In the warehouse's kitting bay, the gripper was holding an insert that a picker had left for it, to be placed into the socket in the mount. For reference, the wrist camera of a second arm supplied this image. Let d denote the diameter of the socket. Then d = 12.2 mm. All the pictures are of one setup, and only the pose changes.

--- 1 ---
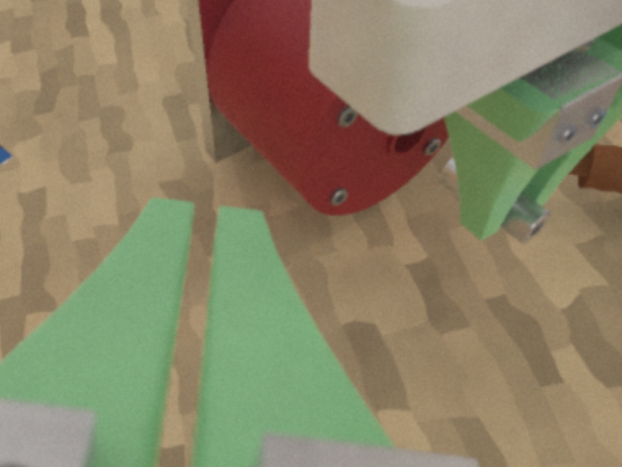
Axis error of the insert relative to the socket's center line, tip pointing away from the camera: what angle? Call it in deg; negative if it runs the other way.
-5
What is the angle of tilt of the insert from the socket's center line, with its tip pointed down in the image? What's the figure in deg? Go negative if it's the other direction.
+4
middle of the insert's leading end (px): [451, 168]

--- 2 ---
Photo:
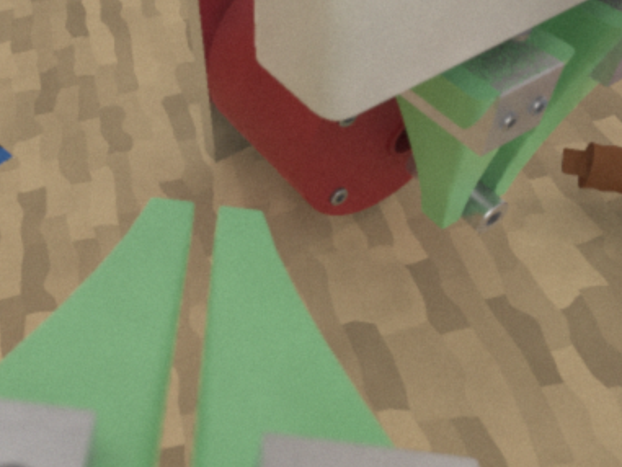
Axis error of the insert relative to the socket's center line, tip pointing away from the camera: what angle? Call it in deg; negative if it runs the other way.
0
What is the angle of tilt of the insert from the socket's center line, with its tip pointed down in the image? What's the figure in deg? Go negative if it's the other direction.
0
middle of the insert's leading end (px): [419, 157]

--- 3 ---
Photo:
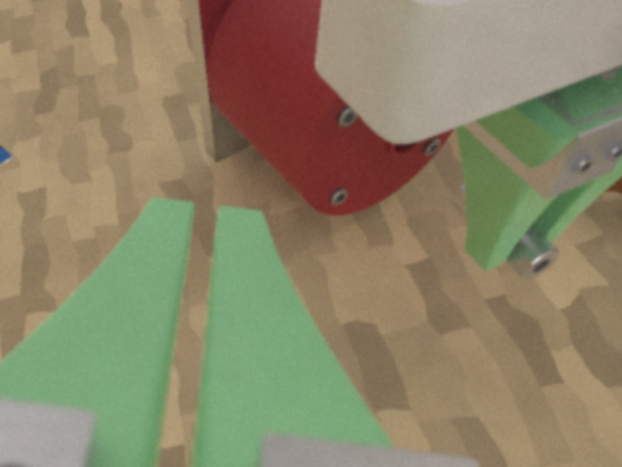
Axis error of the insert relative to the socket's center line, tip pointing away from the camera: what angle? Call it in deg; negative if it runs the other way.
+4
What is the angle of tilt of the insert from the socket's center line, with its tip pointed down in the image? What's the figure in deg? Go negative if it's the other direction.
-4
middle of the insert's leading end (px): [466, 192]

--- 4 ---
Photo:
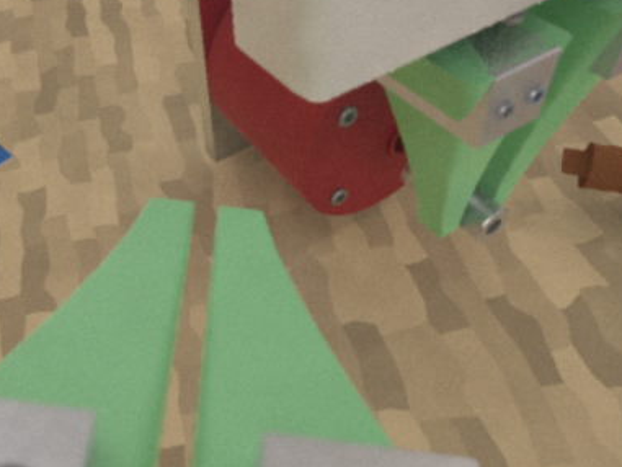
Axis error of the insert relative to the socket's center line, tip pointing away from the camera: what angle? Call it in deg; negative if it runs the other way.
+3
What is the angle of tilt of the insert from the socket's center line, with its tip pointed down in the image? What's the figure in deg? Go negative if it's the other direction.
+2
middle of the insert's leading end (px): [415, 166]

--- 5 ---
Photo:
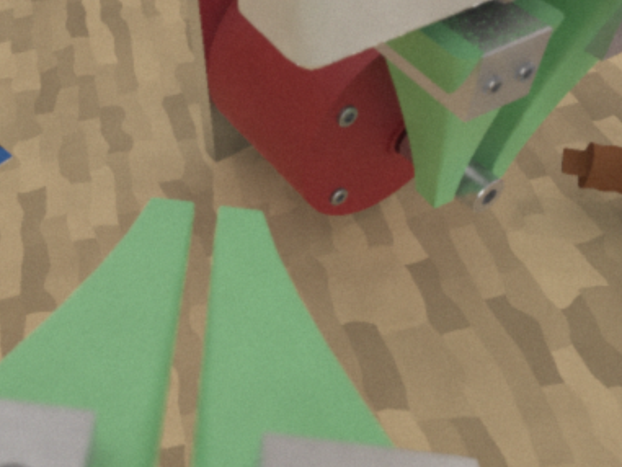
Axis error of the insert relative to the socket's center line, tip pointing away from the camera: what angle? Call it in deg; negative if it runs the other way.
+3
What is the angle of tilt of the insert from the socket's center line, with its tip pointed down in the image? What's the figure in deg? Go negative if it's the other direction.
+2
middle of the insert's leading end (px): [414, 141]

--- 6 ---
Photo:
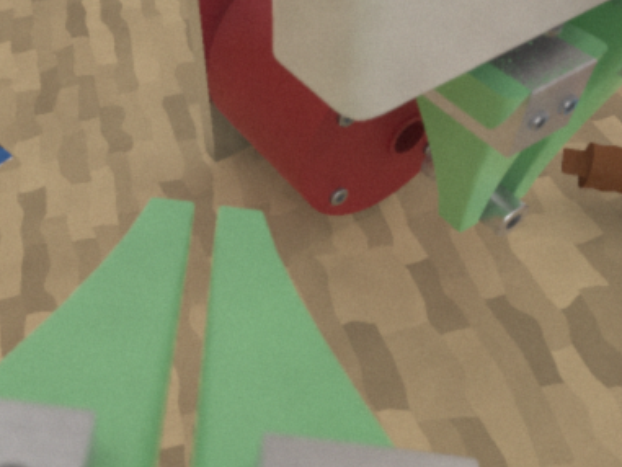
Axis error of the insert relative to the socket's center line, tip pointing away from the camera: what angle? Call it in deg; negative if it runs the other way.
0
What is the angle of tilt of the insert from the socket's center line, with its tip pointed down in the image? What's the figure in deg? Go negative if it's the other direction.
0
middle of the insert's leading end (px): [435, 158]

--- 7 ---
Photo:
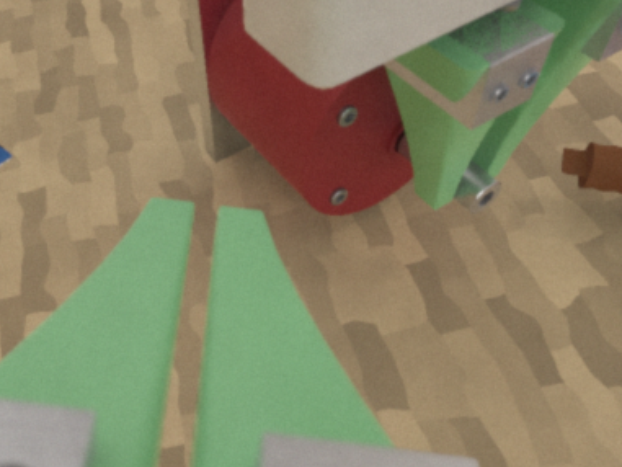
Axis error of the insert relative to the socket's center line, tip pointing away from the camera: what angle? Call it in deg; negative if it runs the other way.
0
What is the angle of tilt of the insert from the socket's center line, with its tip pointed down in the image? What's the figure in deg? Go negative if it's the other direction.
0
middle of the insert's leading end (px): [412, 139]
